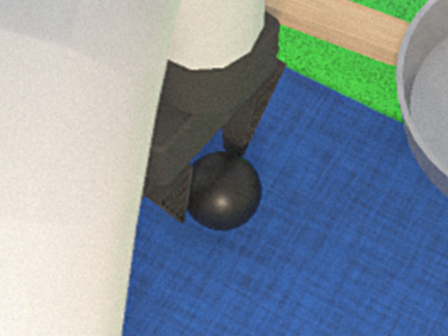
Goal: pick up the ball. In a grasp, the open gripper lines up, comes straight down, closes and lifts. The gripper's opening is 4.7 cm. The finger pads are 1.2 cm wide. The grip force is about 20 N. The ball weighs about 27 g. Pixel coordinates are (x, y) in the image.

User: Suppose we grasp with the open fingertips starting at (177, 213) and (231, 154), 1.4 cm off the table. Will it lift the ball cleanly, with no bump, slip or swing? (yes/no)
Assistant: yes
